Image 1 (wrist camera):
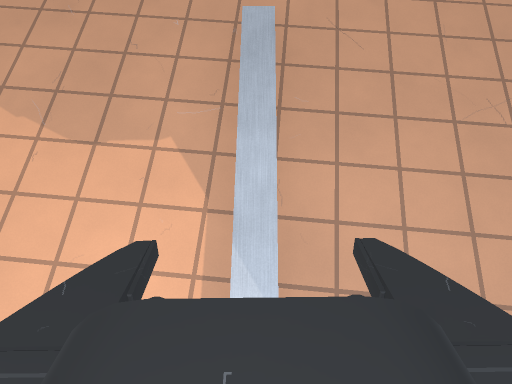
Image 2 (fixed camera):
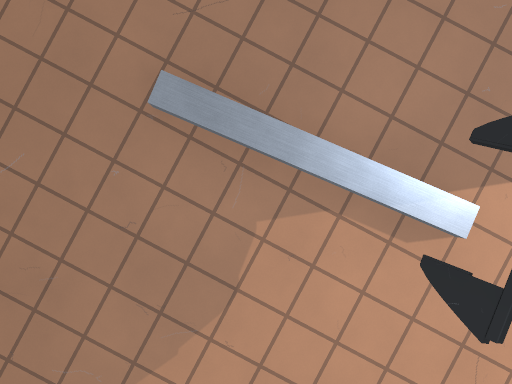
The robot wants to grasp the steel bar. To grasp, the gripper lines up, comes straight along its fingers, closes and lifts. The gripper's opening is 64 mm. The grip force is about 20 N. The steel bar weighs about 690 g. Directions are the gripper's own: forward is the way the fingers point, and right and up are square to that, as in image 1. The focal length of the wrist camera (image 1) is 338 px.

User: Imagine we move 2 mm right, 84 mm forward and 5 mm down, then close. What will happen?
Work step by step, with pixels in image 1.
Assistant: Open fingertips: (200, 165) and (315, 164)
Their height above the table: 12 mm
Way in: clear.
The fingers overlap it by 14 mm from their tips.
Width at the pads: 21 mm
Once gripped, the pads press on it head-on.
Weight: about 690 g
Center of mass: (256, 152)
The pads can hold that.
Answer: It's held firmly, and lifts cleanly.
